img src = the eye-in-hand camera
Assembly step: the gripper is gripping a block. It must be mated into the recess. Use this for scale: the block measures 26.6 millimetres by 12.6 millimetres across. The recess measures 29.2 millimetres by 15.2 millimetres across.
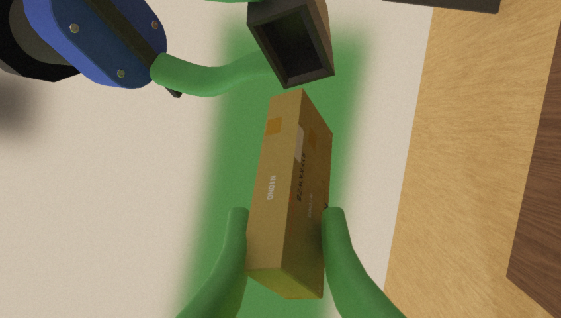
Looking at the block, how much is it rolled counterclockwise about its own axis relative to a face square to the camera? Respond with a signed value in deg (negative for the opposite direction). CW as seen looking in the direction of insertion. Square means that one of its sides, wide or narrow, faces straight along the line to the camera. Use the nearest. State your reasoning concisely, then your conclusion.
Across its leading end, its midline runs from [289, 118] to [317, 111]
Square to the camera, that would run from [287, 113] to [318, 116]
So it's rolled about 30° counterclockwise
Final answer: 30
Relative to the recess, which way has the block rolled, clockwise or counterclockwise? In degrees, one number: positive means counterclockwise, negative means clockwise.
6
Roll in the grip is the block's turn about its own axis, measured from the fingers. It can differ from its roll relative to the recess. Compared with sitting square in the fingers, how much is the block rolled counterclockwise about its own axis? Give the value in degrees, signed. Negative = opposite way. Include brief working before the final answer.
Across its leading end, its midline runs from [289, 118] to [317, 111]
Square in the fingers, that would run from [287, 113] to [318, 116]
So it's rolled about 29° counterclockwise
Final answer: 29
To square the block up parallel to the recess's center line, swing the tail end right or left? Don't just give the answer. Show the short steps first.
Leading end at [303, 115]
50 mm back along its center line: [288, 243]
If it were straight, that would be at [309, 245]
The difference has a component of 21.1 px left
At about 3.34 px/mm, that's 21.1 / 3.34 = 6.3 mm
Its tail end leans asin(6.3 / 50) = 7° that way, so its leading end points right
Final answer: Right
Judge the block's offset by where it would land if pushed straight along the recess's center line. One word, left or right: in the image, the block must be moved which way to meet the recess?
left
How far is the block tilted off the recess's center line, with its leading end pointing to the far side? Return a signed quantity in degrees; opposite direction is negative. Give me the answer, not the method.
1
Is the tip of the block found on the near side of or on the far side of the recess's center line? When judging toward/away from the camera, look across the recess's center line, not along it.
Far side
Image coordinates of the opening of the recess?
[293, 51]
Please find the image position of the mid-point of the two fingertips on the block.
[286, 222]
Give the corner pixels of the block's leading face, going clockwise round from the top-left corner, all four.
[272, 96], [302, 88], [331, 132], [303, 138]
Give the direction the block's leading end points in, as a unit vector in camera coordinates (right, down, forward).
[0.12, -0.83, 0.55]
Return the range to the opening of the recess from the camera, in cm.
15.9 cm
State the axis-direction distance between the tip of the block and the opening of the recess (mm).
25.2
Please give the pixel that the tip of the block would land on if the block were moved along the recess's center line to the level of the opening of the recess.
[300, 66]
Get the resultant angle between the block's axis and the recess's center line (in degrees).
7
